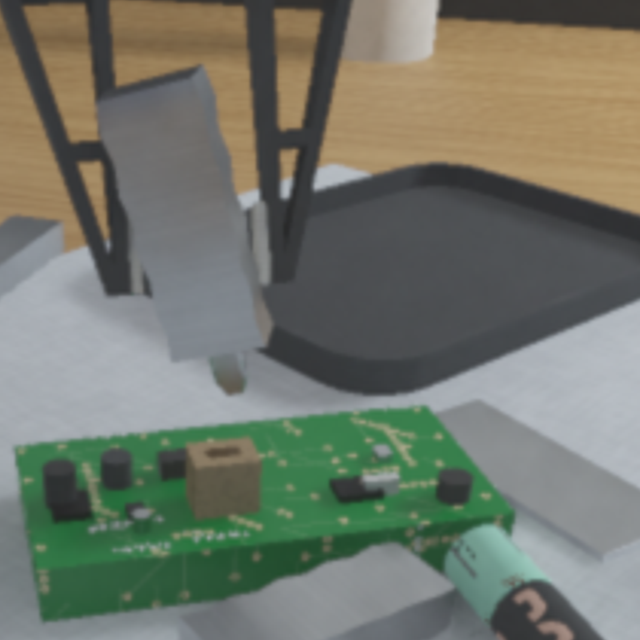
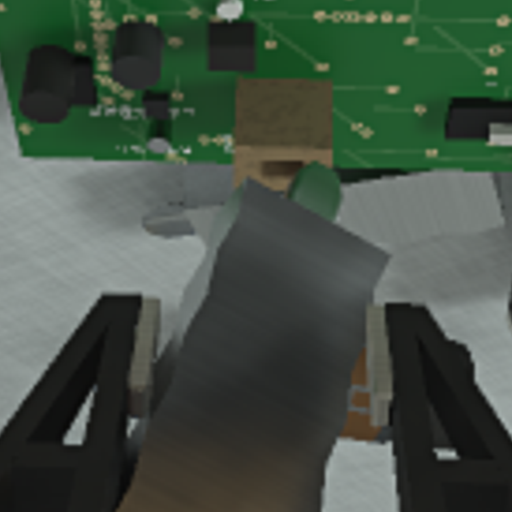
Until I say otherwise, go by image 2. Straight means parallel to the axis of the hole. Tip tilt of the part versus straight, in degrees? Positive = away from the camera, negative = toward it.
+6°
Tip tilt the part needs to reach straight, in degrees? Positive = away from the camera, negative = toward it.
-6°
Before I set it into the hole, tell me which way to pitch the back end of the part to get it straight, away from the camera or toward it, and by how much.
Away from the camera by 6°
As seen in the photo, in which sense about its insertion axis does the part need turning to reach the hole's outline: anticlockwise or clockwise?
anticlockwise
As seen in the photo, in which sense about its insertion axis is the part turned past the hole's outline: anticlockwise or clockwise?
clockwise
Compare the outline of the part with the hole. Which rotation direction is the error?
Clockwise
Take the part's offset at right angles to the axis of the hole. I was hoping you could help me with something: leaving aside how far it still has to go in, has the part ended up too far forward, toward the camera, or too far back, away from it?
forward
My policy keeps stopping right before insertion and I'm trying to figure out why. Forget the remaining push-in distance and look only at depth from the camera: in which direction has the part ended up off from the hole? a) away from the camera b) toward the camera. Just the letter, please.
b
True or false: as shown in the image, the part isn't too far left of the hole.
True
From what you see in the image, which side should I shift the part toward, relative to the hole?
The left
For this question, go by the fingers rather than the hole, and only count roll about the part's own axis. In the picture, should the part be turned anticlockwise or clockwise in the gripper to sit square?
anticlockwise
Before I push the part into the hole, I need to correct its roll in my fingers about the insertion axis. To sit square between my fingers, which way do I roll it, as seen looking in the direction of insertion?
Counterclockwise
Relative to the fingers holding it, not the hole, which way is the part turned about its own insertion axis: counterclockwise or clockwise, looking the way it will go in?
Clockwise
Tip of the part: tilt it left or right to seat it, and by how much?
Left by 15°
